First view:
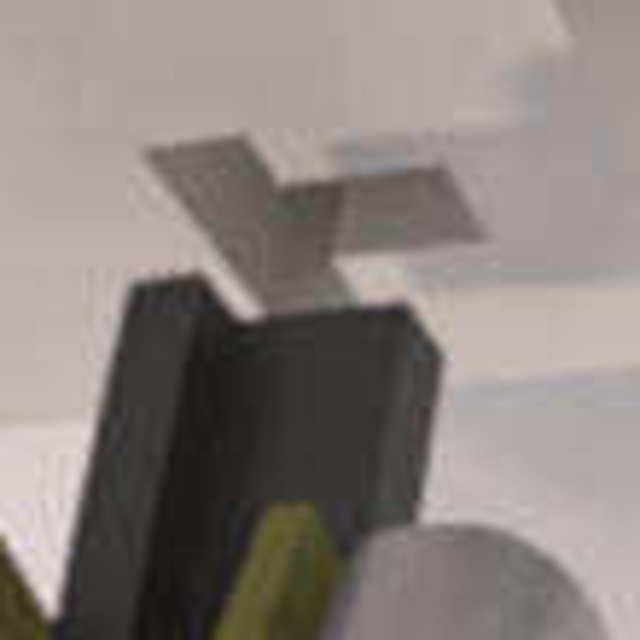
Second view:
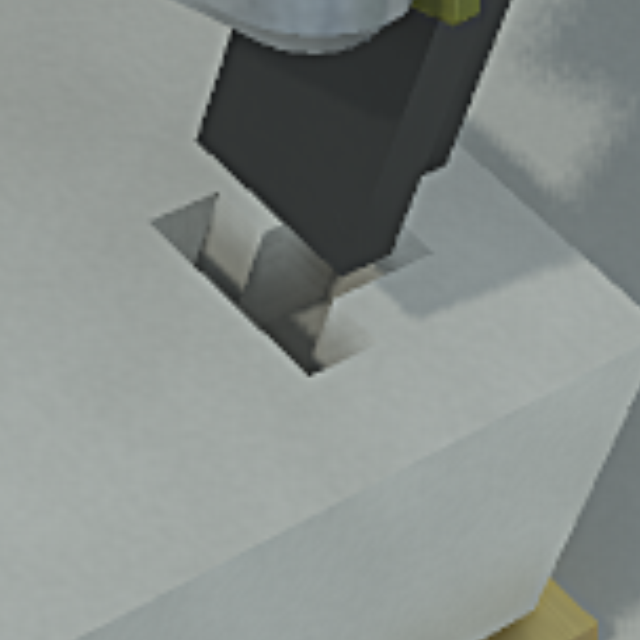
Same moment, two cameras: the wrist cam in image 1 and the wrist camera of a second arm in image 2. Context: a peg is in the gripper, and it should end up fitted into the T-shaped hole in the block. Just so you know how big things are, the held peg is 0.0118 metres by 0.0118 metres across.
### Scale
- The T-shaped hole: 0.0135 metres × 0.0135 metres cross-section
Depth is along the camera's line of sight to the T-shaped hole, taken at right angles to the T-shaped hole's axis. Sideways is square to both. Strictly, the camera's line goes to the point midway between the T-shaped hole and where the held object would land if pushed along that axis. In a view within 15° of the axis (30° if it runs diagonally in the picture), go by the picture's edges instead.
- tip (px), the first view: (308, 329)
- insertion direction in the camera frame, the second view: [-0.27, 0.69, 0.68]
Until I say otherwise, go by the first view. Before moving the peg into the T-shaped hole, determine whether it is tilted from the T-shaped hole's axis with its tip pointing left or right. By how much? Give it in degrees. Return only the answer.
0 degrees
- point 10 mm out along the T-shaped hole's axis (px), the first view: (292, 414)
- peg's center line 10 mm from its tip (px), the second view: (393, 45)
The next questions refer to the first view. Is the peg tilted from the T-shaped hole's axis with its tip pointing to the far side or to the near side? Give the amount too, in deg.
0 degrees
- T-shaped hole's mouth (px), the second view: (314, 258)
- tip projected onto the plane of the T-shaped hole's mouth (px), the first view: (332, 219)
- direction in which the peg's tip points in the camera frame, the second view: [-0.27, 0.69, 0.67]
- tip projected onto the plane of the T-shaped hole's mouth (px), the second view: (314, 258)
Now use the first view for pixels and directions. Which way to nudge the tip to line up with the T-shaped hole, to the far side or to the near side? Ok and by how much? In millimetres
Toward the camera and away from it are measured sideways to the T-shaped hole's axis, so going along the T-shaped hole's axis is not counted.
0.0 mm
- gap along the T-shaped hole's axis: 5.8 mm
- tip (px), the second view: (342, 183)
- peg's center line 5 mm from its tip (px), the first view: (288, 430)
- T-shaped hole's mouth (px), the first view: (332, 219)
